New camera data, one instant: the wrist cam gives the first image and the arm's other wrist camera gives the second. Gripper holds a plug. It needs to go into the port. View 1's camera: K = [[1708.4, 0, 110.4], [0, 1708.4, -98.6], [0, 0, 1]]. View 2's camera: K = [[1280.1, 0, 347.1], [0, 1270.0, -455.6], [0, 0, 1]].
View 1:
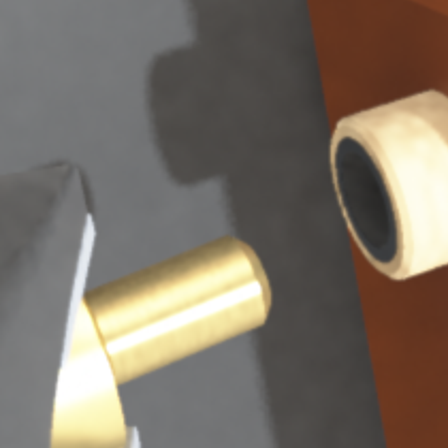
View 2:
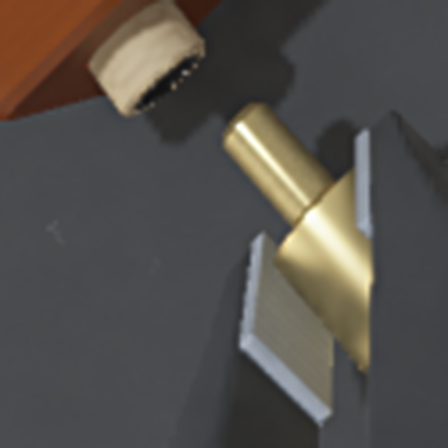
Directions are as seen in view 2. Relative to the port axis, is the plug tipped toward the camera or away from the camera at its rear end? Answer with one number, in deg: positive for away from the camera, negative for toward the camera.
-1
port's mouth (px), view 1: (365, 199)
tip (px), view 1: (256, 274)
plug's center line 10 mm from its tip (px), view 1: (99, 339)
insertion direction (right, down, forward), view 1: [0.93, -0.25, 0.27]
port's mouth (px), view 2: (166, 82)
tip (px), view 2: (239, 118)
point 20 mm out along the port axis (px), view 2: (300, 261)
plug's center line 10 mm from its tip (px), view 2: (312, 201)
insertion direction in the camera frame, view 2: [-0.66, -0.65, 0.39]
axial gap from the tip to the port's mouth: 7 mm
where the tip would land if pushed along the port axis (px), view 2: (193, 58)
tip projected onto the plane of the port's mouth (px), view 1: (363, 238)
